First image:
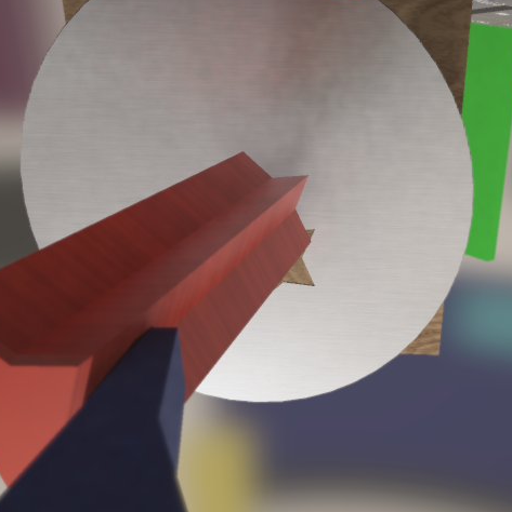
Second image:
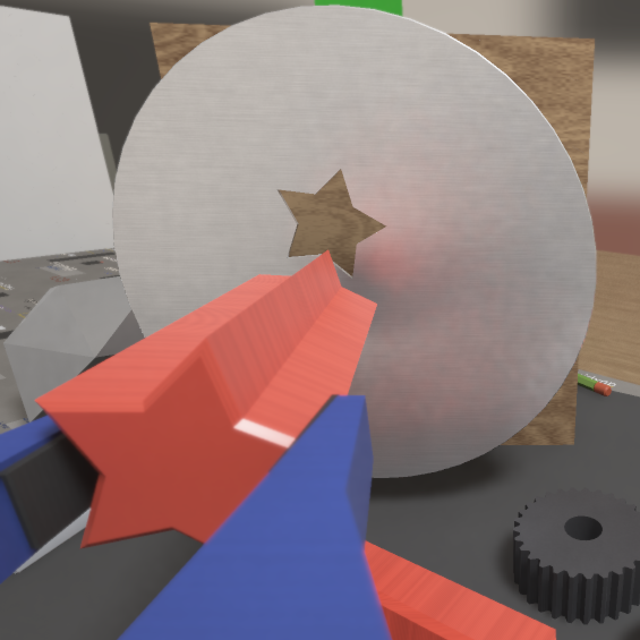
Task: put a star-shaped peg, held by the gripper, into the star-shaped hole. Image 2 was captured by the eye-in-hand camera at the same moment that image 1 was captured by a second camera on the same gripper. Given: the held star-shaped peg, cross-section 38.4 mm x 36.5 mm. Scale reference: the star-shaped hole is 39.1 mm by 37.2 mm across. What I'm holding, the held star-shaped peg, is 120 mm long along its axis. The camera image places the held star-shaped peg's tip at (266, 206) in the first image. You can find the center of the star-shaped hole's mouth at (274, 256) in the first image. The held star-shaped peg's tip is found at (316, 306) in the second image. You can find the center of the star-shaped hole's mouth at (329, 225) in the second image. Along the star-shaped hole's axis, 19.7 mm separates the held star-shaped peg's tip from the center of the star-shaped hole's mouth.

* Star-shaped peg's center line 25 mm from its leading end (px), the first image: (239, 228)
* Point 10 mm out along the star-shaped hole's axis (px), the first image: (269, 264)
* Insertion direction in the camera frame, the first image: [0.03, -0.36, 0.93]
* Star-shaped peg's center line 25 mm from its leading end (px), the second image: (303, 322)
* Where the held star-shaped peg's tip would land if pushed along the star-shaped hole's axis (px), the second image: (334, 291)
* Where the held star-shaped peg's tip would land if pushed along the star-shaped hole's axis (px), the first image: (275, 196)

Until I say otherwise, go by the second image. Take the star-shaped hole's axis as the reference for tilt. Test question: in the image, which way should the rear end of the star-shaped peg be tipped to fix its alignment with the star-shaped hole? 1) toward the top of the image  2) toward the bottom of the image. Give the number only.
2

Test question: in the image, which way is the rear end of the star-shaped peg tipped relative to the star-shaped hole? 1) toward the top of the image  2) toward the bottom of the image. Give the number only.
1

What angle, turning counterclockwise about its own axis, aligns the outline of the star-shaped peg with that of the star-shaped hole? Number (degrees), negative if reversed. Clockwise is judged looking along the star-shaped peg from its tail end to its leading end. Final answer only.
-1

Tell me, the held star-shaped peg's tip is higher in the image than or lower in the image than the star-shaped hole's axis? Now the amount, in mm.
24.6 mm lower

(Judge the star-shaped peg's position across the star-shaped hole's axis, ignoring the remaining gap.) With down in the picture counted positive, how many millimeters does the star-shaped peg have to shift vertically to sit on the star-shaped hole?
-24.6 mm

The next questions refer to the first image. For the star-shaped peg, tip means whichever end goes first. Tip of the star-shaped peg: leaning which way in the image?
Right
